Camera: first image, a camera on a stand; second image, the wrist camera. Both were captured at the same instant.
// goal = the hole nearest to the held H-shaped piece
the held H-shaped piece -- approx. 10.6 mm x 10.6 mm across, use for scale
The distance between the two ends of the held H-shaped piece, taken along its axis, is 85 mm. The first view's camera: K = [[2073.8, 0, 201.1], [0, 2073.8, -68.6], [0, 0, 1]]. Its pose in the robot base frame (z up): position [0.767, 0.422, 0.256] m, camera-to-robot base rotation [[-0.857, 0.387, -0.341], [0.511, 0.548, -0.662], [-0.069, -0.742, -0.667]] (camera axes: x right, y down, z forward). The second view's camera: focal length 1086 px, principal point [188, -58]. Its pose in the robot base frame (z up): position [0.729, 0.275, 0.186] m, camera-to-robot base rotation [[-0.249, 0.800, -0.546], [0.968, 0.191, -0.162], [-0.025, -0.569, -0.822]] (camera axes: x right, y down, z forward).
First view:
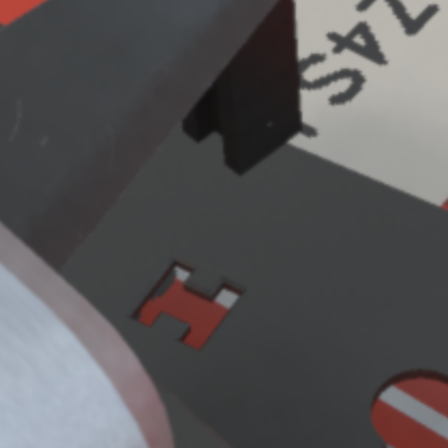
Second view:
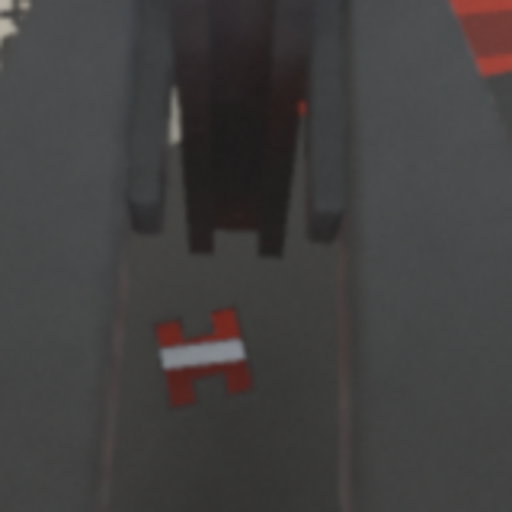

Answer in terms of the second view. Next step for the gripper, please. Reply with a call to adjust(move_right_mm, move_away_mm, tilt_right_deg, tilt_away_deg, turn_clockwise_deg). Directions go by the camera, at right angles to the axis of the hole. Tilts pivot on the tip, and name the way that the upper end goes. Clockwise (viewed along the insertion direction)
adjust(-4.3, -8.7, 0, 0, -16)
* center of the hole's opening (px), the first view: [186, 301]
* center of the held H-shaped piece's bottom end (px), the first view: [242, 131]
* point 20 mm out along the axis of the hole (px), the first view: [174, 202]
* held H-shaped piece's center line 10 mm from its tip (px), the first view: [237, 75]
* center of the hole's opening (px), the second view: [203, 354]
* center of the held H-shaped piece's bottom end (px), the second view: [237, 211]
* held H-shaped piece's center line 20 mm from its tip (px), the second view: [239, 138]
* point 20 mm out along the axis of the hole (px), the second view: [200, 310]
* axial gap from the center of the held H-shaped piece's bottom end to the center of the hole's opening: 29.4 mm
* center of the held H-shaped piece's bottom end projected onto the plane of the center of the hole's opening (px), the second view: [234, 288]
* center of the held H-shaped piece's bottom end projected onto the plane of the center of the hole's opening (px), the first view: [254, 279]
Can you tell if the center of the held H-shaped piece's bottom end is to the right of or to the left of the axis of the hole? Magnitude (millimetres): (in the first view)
9.4 mm right
